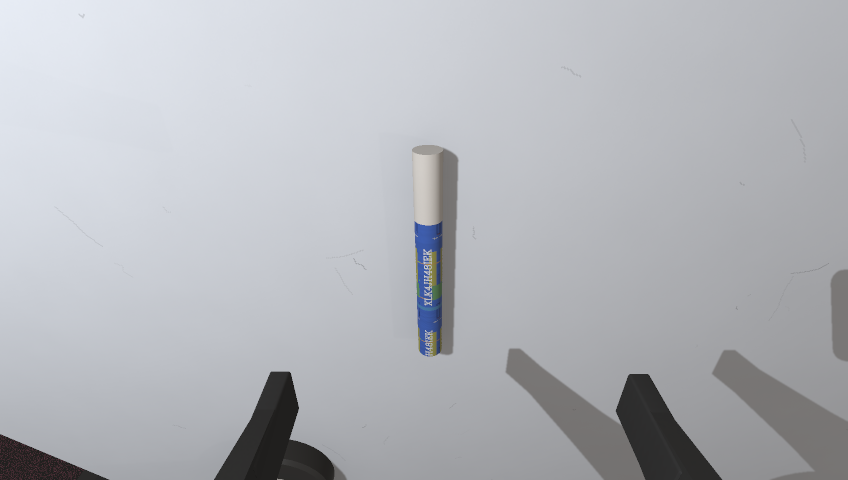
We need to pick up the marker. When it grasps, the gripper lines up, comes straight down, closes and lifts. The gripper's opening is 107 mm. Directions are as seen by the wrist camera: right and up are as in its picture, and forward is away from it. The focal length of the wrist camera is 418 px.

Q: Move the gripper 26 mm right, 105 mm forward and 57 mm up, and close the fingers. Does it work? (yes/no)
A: yes

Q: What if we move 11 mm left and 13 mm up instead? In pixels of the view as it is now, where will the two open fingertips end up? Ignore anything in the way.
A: (261, 350) and (586, 352)

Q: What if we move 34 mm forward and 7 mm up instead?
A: (321, 343) and (581, 345)

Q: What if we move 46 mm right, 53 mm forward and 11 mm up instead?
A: (432, 323) and (668, 325)

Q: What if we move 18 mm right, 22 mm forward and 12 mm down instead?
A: (359, 401) and (640, 403)

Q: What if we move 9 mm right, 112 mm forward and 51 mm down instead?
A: (367, 408) and (547, 410)

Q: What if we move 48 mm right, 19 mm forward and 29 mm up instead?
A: (438, 294) and (725, 296)

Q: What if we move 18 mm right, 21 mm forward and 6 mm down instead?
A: (359, 386) and (642, 388)

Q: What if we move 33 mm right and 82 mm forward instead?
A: (405, 334) and (609, 335)
